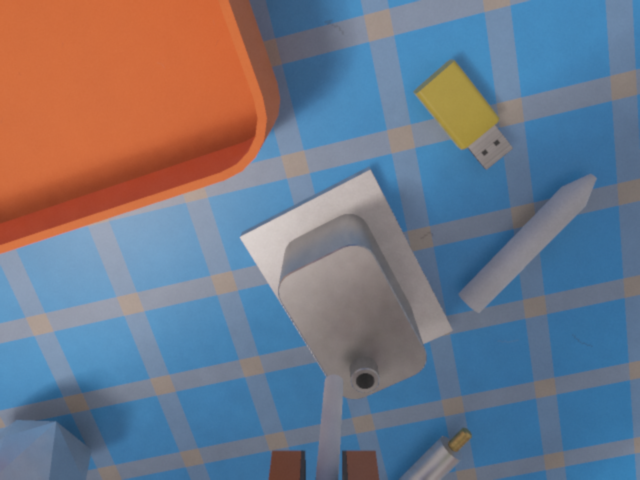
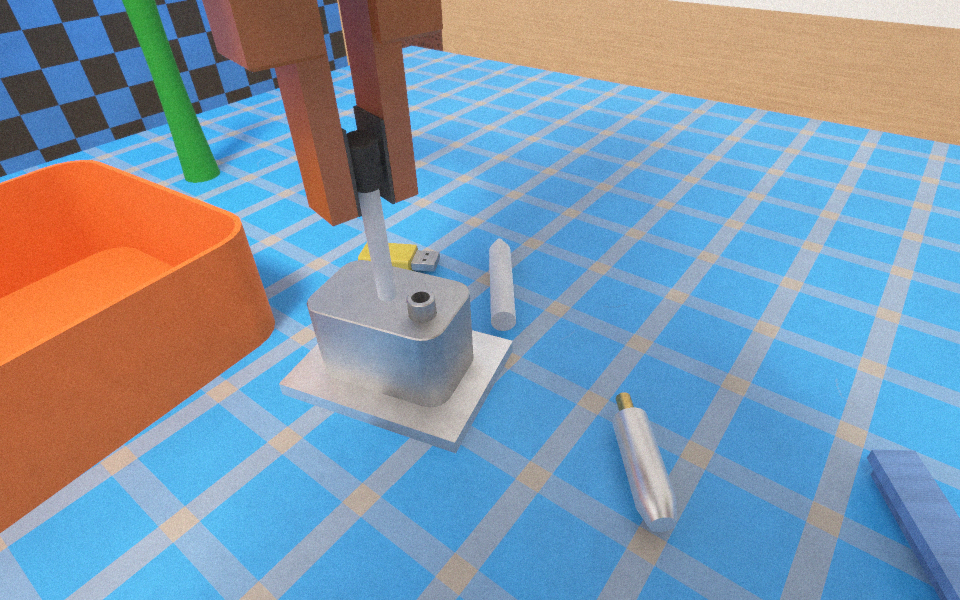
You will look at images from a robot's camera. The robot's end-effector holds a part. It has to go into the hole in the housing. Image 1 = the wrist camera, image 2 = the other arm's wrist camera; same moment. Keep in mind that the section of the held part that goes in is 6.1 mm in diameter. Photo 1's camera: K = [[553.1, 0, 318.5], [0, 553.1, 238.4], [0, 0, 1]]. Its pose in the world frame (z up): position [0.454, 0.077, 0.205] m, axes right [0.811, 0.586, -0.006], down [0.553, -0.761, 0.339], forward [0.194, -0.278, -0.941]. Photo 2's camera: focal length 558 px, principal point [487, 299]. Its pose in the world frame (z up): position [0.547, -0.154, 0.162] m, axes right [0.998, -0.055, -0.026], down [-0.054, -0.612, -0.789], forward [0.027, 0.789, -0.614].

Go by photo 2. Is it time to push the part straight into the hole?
Not yet. Tilt the part's tail end 8.0° farther from the camera, pivoting on its tip. Move the part 10.7 mm right and 2.2 mm farther from the camera. Then slide it straight in.
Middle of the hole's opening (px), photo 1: [365, 381]
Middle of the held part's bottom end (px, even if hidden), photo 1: [334, 380]
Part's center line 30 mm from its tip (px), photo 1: [328, 453]
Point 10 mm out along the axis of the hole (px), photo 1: [367, 399]
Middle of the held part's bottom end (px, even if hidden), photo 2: [387, 296]
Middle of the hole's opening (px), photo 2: [420, 297]
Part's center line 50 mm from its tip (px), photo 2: [363, 164]
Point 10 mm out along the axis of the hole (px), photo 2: [417, 273]
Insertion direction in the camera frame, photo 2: [0.03, 0.79, 0.61]
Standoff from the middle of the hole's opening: 4.1 mm
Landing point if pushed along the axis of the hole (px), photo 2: [389, 305]
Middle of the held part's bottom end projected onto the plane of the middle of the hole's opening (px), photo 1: [333, 373]
